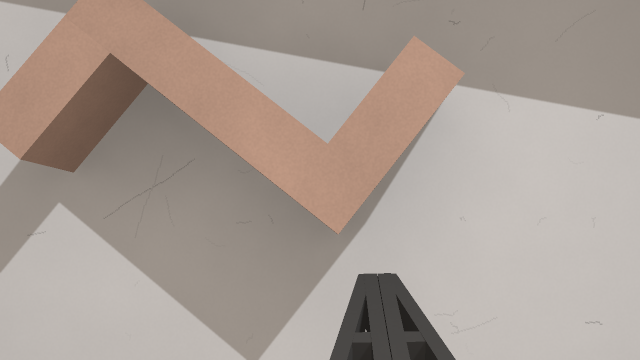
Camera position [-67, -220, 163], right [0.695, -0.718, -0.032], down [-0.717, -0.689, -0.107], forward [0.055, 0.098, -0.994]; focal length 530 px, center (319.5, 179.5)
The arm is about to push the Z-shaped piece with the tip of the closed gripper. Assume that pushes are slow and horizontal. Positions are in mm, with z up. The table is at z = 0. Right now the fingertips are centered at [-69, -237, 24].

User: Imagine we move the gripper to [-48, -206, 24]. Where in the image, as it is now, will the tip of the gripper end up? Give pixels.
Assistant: [346, 148]

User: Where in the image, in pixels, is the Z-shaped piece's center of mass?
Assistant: [228, 110]

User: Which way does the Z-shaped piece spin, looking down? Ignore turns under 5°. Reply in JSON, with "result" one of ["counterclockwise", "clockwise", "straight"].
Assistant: {"result": "counterclockwise"}
